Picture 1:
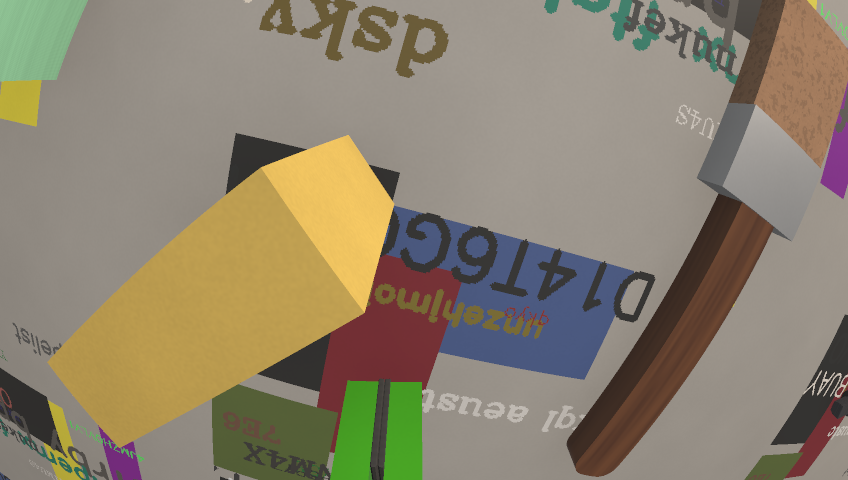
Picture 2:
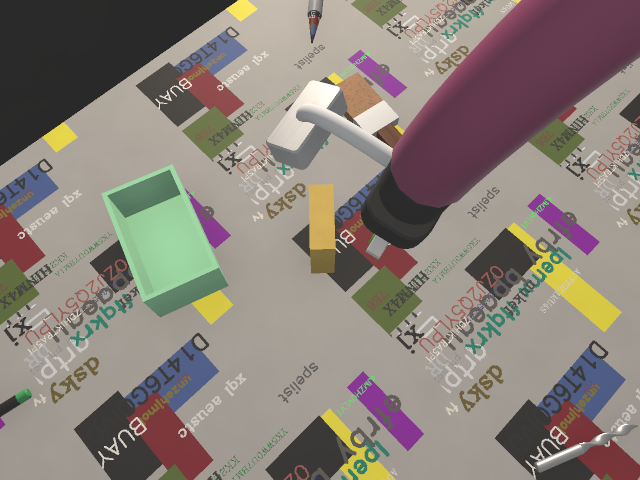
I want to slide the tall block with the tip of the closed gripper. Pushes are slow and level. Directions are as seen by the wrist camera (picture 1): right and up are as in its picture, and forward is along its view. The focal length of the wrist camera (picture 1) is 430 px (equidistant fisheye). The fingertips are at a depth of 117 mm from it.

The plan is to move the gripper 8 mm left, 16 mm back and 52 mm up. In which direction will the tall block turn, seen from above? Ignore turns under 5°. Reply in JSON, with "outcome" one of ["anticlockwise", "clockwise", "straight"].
{"outcome": "anticlockwise"}

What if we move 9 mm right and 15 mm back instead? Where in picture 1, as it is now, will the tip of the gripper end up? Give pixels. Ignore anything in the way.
[418, 410]

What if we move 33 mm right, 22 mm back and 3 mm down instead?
[515, 430]

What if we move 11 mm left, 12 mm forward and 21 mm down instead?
[358, 435]
